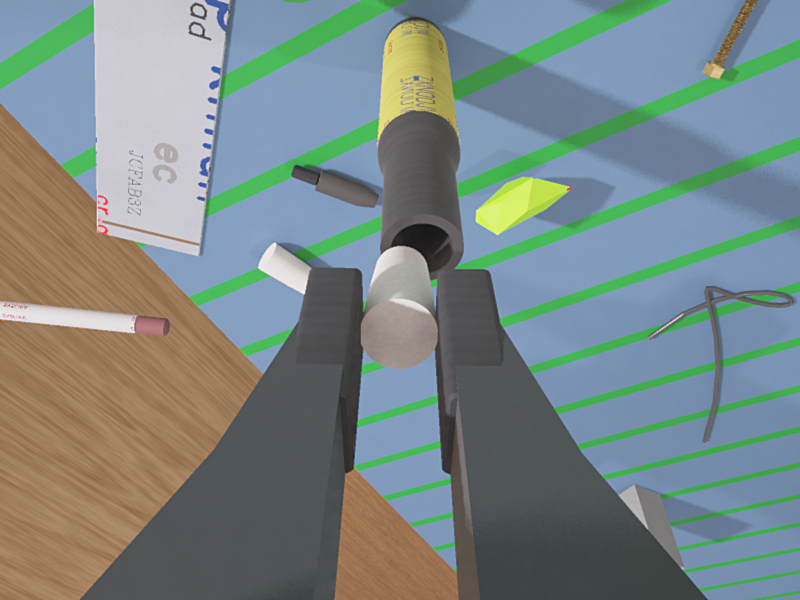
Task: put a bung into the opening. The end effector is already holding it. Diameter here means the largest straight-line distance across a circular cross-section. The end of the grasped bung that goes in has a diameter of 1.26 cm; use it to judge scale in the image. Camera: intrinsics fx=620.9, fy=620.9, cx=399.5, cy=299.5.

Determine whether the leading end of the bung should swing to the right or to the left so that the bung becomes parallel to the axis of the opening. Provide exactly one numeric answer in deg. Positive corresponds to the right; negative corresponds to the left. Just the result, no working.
0

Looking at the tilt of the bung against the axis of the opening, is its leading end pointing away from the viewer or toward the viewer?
away

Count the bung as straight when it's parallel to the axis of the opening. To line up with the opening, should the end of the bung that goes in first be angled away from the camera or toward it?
toward

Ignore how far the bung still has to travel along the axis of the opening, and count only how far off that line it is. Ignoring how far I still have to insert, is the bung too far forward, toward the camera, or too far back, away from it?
It's too far back.
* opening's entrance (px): (422, 249)
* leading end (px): (401, 270)
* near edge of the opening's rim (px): (422, 223)
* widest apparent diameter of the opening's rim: 63 px
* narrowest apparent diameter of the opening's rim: 50 px
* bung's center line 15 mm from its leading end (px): (400, 299)
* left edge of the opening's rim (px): (390, 249)
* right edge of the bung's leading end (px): (427, 270)
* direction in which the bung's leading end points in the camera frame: [0.02, -0.41, 0.91]
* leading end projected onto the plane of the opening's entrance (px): (401, 261)
